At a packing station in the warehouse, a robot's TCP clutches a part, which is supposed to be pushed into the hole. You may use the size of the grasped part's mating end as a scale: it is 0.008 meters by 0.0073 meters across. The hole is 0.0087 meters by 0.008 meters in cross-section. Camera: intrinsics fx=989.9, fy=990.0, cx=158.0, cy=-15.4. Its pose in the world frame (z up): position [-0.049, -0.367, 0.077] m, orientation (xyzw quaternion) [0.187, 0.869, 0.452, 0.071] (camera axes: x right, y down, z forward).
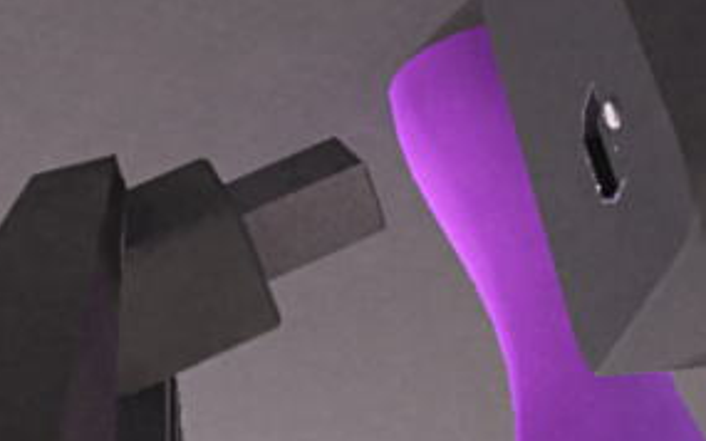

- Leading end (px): (363, 182)
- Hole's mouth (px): (600, 150)
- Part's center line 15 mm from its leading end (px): (213, 248)
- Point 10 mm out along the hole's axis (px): (485, 163)
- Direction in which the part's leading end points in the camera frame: [0.92, -0.38, 0.08]
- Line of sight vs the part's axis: 79°
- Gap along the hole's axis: 20.9 mm
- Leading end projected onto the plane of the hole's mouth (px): (599, 155)
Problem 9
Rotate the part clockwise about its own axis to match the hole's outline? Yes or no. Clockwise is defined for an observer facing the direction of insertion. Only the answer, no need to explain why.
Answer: Yes
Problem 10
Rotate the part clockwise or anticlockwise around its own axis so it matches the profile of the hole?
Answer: Clockwise
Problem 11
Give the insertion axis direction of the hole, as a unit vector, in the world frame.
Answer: [-0.98, 0.22, 0.00]
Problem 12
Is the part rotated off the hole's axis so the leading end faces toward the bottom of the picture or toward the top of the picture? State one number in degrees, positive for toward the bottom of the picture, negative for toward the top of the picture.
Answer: -16
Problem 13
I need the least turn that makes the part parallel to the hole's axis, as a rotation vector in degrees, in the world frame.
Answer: [4, 18, 1]
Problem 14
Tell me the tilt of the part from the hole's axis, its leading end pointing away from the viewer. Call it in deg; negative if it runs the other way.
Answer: 8
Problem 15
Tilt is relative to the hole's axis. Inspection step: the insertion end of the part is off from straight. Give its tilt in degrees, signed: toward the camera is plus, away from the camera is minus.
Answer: -8°
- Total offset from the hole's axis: 0.8 mm
